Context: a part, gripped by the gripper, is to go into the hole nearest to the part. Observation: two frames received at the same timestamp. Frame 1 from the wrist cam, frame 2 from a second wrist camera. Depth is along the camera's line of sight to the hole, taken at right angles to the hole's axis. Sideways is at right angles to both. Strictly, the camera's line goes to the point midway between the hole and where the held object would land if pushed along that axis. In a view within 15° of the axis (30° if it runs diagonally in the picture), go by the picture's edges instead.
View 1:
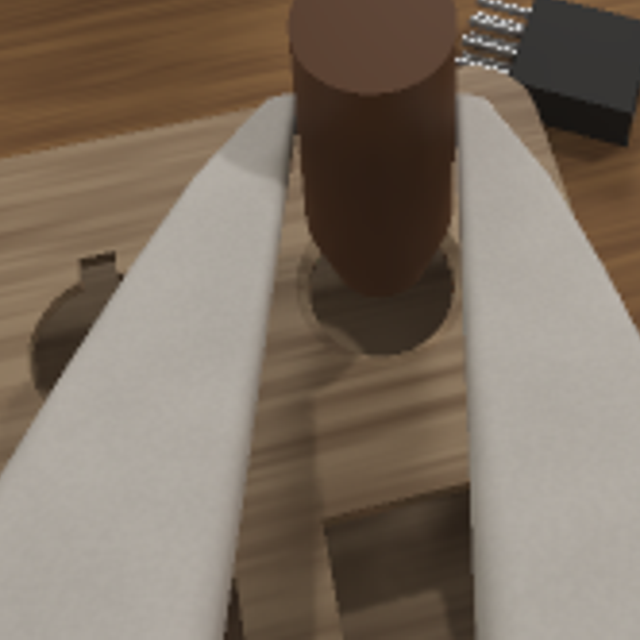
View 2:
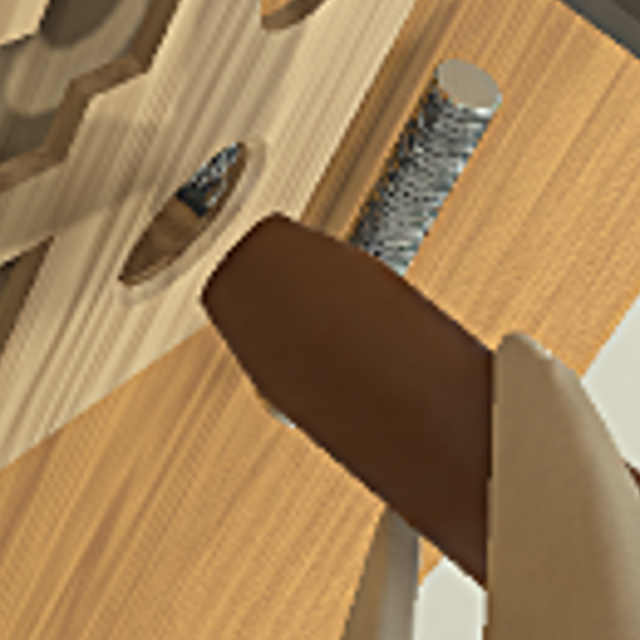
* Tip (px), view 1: (380, 251)
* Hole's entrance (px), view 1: (381, 280)
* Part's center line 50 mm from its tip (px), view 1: (373, 50)
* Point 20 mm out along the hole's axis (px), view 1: (379, 211)
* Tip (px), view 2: (241, 259)
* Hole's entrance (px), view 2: (193, 221)
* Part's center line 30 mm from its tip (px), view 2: (428, 416)
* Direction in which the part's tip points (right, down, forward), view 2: [-0.78, -0.58, 0.24]
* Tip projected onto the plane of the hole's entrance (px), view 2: (195, 220)
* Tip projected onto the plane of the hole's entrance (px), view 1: (381, 277)

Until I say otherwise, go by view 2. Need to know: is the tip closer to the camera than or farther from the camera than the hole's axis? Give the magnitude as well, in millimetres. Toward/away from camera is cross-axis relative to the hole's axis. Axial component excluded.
Farther, 0.3 mm

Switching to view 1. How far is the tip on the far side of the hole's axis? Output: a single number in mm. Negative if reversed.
0.4
